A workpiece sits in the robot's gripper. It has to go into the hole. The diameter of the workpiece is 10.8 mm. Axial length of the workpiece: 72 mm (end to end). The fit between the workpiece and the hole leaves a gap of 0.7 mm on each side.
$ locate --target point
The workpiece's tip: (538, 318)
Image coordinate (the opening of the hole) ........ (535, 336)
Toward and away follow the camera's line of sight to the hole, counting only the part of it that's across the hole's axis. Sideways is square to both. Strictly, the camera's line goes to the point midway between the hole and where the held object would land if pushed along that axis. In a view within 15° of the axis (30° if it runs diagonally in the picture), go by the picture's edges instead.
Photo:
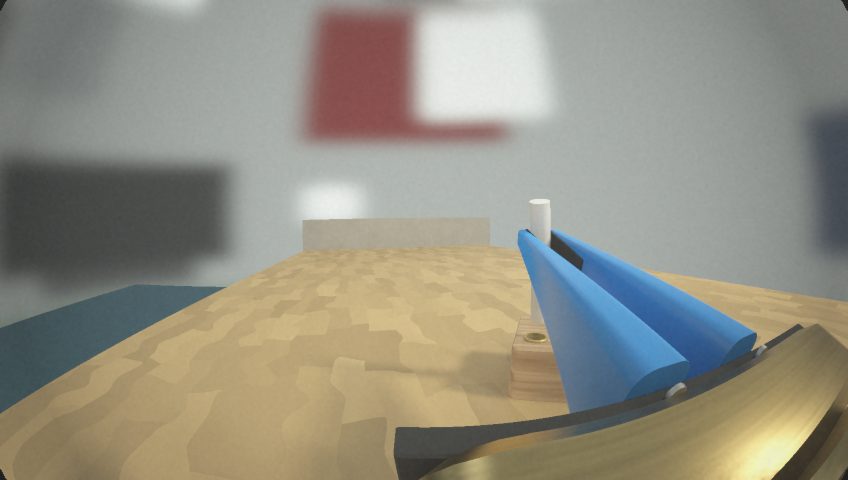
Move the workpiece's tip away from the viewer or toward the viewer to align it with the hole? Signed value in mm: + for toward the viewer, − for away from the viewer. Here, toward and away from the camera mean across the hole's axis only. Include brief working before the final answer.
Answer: Tip at (538, 318), hole at (535, 336)
Gap along the axis ≈ 11.3 mm
Pushed straight in, it lands at (537, 335)
Its miss has a component of 0.9 px away from the viewer
Scale that way ≈ 0.57 px/mm
Offset = 0.9 / 0.57 = 1.6 mm
Answer: +1.6

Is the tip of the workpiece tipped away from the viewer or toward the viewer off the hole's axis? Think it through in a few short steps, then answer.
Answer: If it were straight, the workpiece would be seen about 72° from end-on
It's seen about 54° from end-on
Its top leans 72 - 54 = 18° toward the viewer, so its tip points away from the viewer
Answer: away
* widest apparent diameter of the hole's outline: 19 px
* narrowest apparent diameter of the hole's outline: 7 px
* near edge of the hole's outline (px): (535, 340)
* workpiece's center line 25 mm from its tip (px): (540, 282)
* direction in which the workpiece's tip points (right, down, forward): [0.15, 0.93, 0.34]
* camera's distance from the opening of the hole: 19.0 cm
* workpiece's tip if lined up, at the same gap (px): (537, 319)
